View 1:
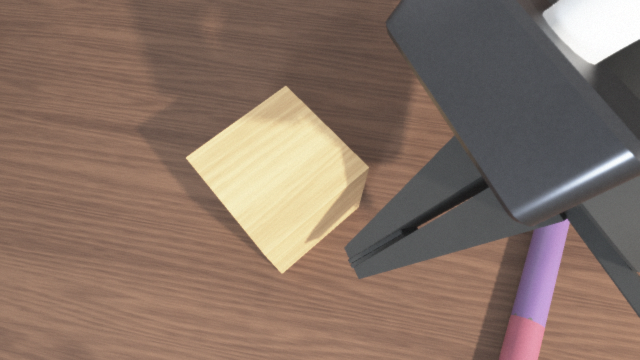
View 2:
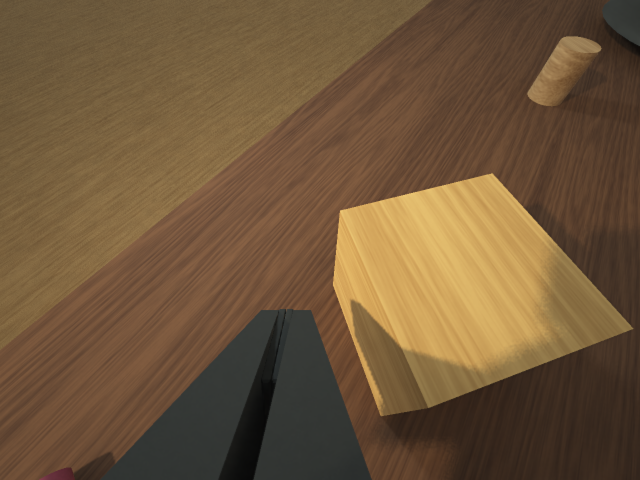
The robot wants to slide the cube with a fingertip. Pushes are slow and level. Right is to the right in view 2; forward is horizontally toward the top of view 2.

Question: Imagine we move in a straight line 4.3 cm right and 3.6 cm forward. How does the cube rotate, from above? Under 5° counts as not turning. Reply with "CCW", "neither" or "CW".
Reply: CW

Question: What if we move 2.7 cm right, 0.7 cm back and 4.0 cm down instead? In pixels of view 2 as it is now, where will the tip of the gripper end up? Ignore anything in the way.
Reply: (358, 375)

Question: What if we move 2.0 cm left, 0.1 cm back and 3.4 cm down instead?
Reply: (245, 358)

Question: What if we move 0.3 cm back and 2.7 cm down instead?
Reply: (293, 361)

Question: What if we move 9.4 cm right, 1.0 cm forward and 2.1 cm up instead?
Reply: (628, 271)

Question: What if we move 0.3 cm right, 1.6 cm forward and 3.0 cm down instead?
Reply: (302, 313)

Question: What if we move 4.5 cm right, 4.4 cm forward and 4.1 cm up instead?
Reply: (444, 131)
